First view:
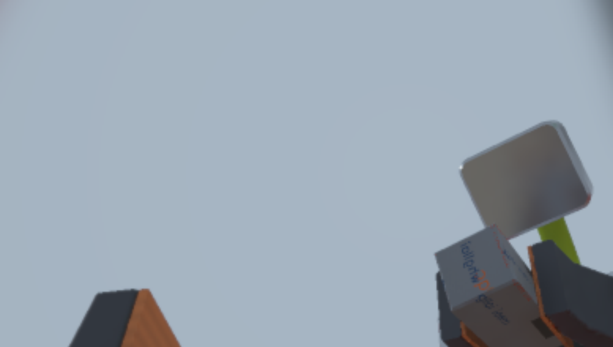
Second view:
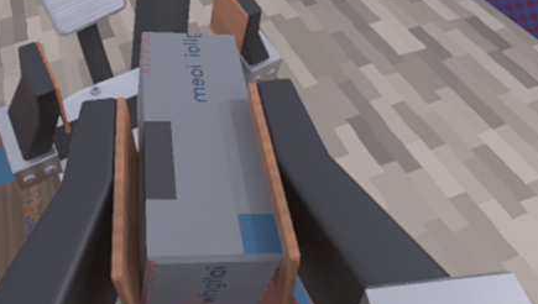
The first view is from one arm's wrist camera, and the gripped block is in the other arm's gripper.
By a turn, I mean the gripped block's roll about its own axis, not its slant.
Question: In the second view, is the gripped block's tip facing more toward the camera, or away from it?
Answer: away

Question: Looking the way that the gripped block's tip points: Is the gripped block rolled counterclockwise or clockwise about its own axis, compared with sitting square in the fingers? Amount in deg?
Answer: clockwise, 11°
